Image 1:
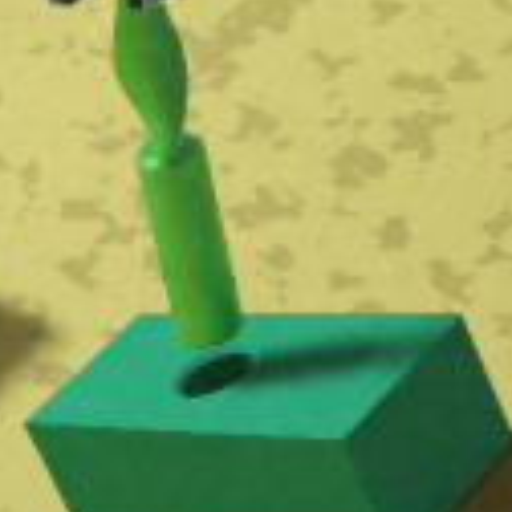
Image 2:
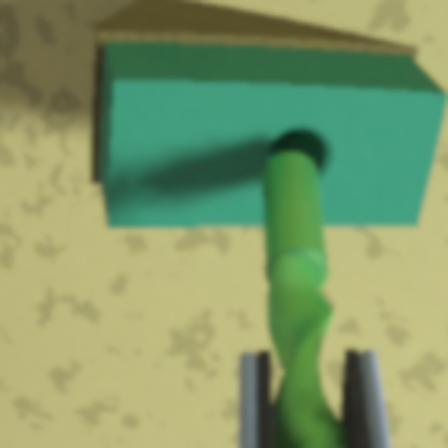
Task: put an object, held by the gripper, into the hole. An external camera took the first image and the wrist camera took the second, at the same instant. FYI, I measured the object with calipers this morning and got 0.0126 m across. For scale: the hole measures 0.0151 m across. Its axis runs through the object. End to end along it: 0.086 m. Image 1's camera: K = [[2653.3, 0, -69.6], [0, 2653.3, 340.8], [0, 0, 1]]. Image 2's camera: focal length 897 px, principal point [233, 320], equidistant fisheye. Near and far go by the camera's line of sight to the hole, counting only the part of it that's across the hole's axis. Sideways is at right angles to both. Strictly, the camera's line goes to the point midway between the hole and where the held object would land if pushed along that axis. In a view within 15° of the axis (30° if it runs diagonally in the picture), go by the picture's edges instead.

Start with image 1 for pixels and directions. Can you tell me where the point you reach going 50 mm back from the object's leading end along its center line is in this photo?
[155, 88]
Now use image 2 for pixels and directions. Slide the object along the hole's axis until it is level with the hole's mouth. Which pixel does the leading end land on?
[280, 155]
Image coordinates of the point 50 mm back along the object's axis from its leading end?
[300, 314]
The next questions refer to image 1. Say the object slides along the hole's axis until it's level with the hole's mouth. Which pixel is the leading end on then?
[230, 373]
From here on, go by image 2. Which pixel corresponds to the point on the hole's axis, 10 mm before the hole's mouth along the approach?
[308, 178]
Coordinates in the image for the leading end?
[289, 173]
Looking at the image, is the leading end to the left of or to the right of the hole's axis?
left
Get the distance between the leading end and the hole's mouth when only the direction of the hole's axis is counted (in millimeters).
9.0 mm
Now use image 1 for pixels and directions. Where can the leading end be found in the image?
[211, 332]
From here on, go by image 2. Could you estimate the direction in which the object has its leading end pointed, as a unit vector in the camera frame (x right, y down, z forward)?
[0.01, -0.65, 0.76]
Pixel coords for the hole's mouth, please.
[297, 159]
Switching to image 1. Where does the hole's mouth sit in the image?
[215, 370]
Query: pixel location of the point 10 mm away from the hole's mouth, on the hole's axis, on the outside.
[194, 325]
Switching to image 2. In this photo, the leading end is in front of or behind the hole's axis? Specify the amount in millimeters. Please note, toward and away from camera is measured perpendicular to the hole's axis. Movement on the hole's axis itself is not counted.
in front, 3.1 mm
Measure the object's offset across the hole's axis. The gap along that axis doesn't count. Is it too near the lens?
Yes
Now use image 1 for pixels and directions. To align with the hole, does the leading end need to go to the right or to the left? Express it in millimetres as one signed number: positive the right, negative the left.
-2.3
